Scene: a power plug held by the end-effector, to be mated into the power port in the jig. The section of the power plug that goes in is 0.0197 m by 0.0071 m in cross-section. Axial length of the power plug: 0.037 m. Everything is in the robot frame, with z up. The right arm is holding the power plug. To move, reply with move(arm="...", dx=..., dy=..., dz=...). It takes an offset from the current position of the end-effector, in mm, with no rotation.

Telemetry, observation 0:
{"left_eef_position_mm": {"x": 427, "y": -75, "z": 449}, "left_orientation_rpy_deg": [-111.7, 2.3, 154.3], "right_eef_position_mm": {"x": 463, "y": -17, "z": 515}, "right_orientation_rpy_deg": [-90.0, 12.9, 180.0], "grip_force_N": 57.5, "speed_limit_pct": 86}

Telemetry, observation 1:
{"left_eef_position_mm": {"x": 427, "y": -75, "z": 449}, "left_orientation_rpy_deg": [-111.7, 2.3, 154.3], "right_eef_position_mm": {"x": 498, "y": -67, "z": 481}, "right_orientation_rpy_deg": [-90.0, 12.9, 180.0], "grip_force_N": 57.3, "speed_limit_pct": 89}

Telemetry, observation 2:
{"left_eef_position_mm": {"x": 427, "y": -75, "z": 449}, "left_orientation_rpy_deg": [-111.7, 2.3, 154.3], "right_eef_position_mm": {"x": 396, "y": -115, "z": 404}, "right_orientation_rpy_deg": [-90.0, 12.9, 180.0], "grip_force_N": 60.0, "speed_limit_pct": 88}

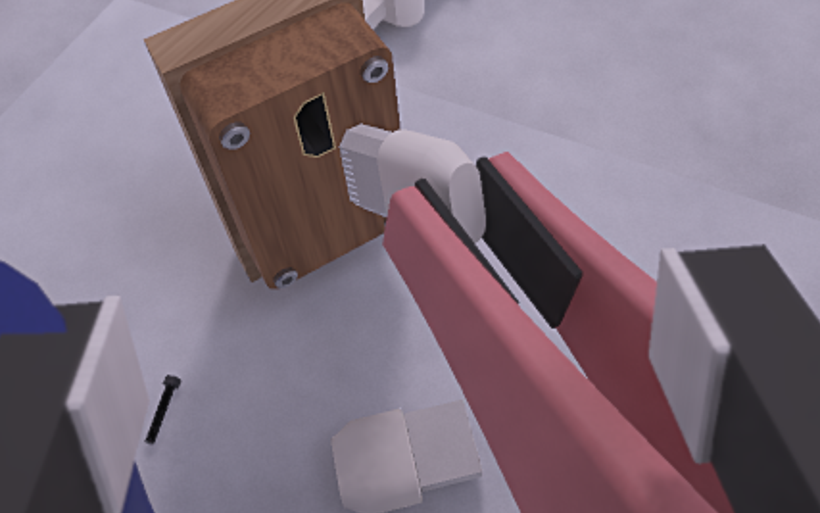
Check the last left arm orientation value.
[-111.7, 2.3, 154.3]

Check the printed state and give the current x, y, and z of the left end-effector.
{"x": 427, "y": -75, "z": 449}
